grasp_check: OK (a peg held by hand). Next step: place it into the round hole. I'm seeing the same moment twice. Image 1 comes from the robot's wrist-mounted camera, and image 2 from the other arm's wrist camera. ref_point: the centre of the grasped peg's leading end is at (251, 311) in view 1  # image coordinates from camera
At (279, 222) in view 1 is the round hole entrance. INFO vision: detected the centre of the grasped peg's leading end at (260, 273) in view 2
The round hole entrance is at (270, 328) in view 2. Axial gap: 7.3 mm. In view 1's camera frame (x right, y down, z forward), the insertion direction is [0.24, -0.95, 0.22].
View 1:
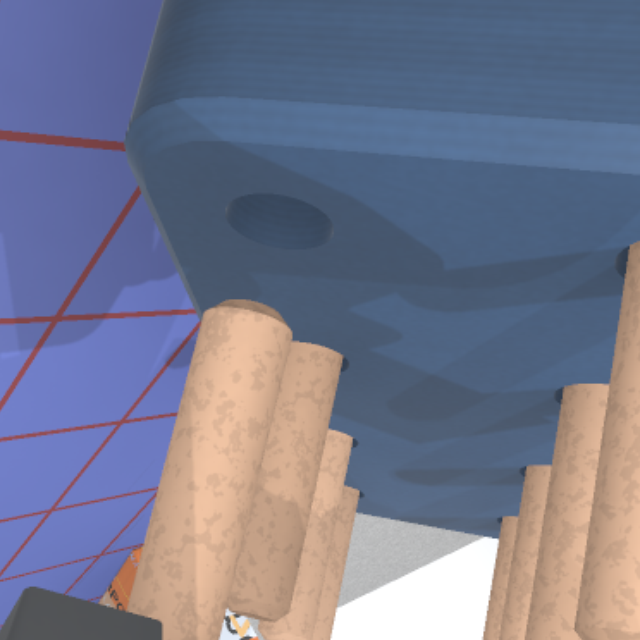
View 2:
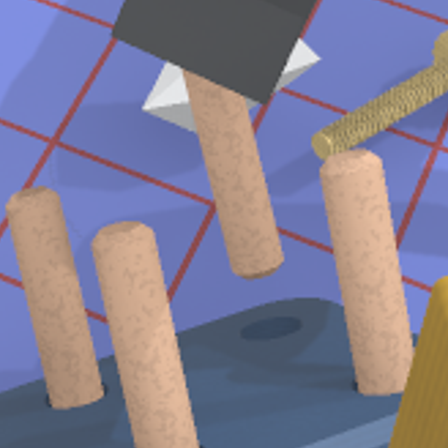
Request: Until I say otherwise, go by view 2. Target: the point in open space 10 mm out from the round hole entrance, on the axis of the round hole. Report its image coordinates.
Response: (256, 253)
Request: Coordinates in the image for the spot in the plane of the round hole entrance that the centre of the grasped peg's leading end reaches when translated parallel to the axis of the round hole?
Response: (270, 327)
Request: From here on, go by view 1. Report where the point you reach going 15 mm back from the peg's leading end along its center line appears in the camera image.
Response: (200, 512)
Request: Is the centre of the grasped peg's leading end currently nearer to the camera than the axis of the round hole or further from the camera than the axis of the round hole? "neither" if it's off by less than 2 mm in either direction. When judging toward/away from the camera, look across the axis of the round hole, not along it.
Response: neither
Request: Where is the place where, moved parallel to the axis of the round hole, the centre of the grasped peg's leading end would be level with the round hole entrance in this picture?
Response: (272, 220)
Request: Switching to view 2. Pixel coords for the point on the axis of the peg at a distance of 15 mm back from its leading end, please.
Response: (231, 159)
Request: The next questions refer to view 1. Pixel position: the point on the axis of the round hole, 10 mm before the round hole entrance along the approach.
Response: (249, 348)
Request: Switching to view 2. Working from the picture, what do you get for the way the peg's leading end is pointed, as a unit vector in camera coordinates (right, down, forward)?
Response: [0.28, 0.93, 0.25]
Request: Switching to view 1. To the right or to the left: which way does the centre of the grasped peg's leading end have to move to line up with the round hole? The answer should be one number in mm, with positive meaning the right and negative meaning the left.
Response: +0.5
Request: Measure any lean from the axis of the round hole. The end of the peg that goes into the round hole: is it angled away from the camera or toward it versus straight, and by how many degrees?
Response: Toward the camera, 3°
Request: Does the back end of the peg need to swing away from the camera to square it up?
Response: No
